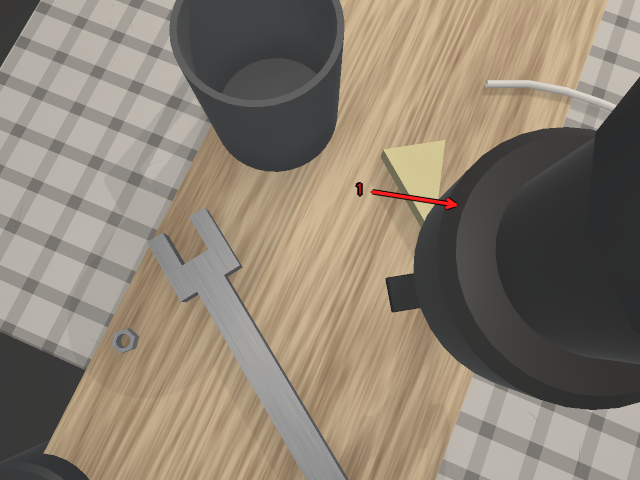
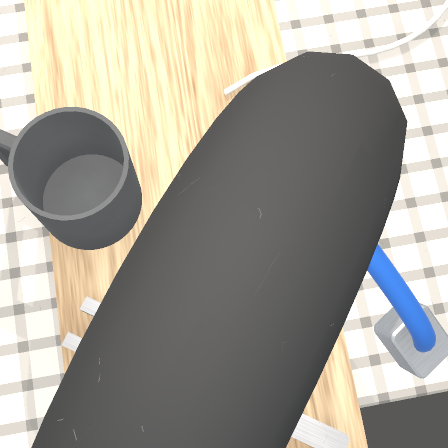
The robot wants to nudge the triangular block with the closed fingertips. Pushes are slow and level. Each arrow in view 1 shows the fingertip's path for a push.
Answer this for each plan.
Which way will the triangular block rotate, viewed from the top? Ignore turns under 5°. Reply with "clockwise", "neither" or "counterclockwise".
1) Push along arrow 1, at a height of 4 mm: counterclockwise
